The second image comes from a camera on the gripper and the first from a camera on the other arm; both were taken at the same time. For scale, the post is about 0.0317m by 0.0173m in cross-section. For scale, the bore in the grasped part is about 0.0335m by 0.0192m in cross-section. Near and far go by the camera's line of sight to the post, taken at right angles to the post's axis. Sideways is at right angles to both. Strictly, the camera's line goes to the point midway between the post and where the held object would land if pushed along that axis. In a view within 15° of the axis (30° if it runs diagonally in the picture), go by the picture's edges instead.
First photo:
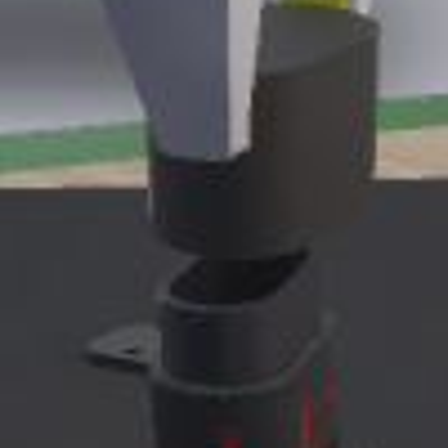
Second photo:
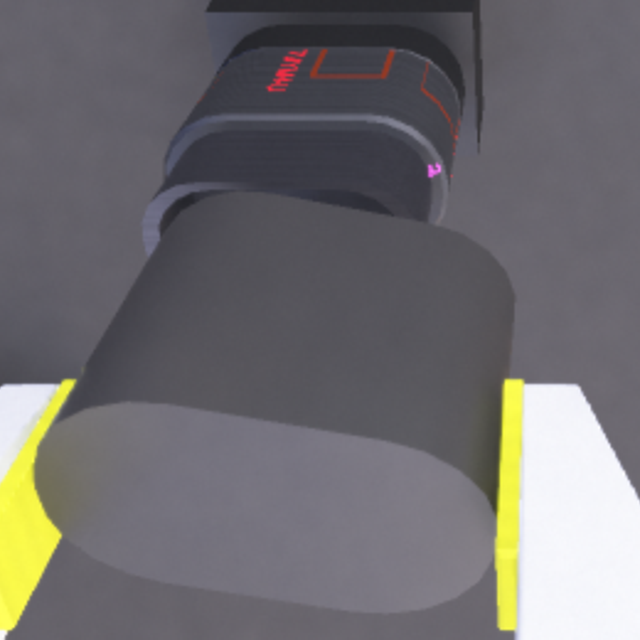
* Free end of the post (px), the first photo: (241, 269)
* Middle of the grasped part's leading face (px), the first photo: (265, 211)
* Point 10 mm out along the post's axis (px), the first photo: (238, 203)
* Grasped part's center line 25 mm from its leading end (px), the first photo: (265, 42)
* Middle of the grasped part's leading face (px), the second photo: (339, 291)
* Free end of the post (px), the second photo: (283, 245)
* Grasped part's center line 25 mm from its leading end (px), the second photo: (272, 504)
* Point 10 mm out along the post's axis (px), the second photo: (258, 306)
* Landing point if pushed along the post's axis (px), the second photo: (350, 253)
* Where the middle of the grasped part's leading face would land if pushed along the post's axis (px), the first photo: (267, 252)
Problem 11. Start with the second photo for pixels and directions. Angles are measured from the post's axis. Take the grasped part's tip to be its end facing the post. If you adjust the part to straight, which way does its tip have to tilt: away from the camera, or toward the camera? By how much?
Away from the camera, 3 degrees
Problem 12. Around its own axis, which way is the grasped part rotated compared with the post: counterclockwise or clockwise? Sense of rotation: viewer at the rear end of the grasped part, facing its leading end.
Clockwise
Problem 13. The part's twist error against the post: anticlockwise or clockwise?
The twist error is clockwise.
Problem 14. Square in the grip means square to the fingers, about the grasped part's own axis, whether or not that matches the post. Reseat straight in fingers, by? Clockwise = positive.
-12°
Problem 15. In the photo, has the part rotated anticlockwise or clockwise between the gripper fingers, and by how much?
It has rotated 12° clockwise between the fingers.
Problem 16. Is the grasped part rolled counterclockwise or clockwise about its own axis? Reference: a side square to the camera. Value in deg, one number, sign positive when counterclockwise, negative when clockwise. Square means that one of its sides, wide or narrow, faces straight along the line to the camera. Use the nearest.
7
